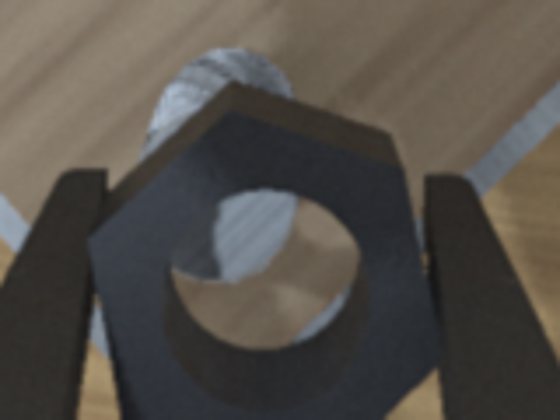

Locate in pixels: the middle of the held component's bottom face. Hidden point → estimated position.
[264, 249]

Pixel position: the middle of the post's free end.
[214, 197]

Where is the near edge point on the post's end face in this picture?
[227, 111]

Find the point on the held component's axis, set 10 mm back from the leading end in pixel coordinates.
[265, 299]

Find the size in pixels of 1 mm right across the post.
14.6

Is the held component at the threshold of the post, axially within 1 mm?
no

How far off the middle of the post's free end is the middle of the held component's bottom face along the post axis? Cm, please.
0.4 cm

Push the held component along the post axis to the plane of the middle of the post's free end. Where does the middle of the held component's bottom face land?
[266, 228]

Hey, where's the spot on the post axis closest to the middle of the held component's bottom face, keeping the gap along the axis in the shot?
[210, 216]

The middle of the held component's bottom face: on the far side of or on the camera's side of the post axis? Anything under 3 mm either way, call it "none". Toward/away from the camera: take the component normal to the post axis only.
none

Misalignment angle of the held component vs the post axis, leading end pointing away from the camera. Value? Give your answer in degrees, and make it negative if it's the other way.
1.5
